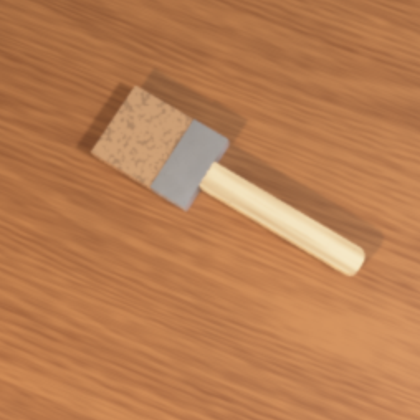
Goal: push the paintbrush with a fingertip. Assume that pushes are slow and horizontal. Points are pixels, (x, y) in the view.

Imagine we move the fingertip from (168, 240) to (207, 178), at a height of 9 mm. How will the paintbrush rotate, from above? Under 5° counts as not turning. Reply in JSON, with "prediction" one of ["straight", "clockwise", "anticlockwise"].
{"prediction": "straight"}
